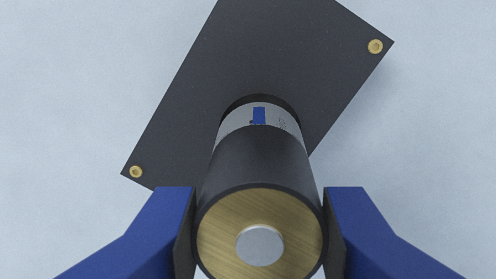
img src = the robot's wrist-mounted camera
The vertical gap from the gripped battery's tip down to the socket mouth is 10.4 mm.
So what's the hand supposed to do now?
It's lined up and straight, so guide it straight in.
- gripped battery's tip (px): (259, 142)
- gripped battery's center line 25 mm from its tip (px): (259, 172)
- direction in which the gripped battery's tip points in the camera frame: [0.00, -0.35, 0.94]
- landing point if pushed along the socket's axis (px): (259, 132)
